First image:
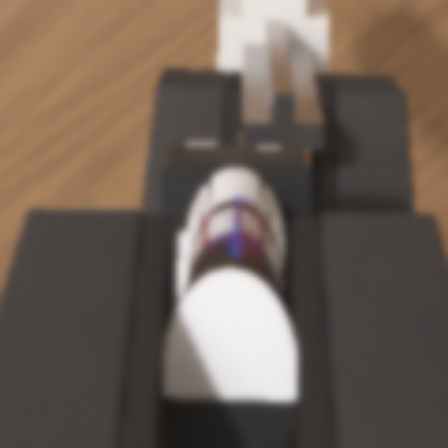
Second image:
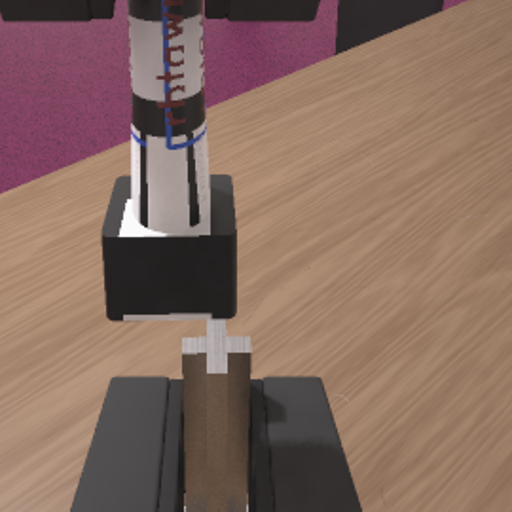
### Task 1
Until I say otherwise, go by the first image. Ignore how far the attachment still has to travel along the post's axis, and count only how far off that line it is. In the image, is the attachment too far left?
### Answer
Yes

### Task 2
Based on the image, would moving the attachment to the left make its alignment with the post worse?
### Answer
Yes

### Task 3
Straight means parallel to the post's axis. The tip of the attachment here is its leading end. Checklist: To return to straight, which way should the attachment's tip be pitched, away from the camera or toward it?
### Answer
The tip should be pitched 7.7° toward the camera.

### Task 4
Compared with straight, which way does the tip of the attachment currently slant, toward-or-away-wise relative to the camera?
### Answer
Away from the camera

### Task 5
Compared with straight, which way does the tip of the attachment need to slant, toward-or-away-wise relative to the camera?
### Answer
Toward the camera

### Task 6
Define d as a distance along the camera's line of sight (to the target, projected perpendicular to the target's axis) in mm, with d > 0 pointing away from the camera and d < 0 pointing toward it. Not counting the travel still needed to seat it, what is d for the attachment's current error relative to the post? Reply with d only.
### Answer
4.5
